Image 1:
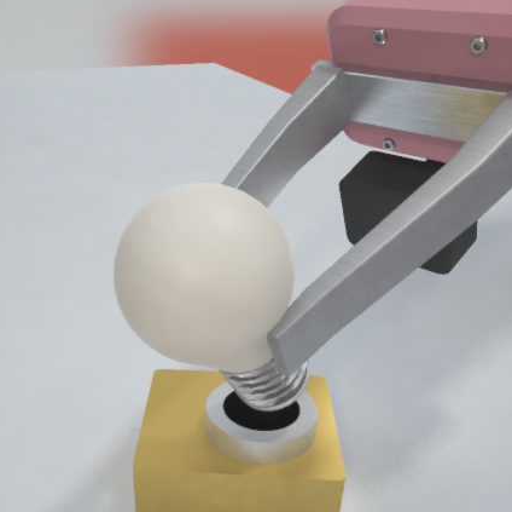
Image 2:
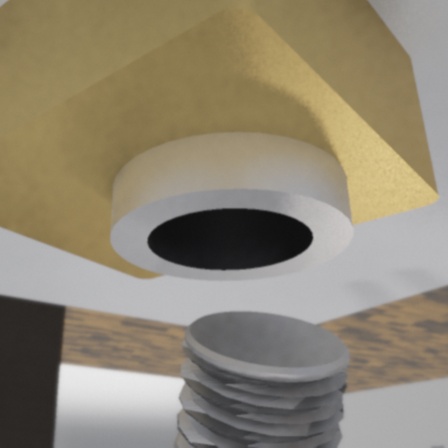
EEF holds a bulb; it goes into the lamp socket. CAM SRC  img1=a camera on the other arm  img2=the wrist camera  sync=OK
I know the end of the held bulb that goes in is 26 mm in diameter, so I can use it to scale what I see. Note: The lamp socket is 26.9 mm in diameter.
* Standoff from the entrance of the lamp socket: 15 mm
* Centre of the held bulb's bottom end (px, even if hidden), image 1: (274, 378)
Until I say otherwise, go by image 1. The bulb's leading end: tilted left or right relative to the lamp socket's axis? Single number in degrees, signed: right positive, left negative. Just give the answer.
22.3
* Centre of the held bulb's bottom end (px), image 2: (265, 335)
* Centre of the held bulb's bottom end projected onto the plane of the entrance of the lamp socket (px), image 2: (260, 246)
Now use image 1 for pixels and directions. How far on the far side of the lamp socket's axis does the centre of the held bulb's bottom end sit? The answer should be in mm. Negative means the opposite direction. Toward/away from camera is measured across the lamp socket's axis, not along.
-4
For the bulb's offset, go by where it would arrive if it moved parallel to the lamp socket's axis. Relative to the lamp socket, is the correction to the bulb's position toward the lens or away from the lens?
Away from the lens
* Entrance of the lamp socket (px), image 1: (261, 407)
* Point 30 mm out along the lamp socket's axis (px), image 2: (235, 438)
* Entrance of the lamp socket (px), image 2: (229, 243)
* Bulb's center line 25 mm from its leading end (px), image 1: (245, 337)
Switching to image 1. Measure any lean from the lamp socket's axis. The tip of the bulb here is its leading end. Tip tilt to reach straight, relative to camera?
26.5° toward the camera.
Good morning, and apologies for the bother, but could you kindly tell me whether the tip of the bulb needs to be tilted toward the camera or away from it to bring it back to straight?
Toward
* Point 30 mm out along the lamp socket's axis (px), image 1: (266, 332)
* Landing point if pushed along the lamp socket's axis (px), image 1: (271, 414)
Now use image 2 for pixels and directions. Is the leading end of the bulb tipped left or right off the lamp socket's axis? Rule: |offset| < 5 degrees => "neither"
Right
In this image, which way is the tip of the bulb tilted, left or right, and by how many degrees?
Right, 7.7 degrees
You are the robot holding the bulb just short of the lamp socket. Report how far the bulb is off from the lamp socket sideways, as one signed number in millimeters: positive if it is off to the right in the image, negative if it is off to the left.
+5 mm
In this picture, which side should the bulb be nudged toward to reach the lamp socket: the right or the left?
It should be nudged toward the left.
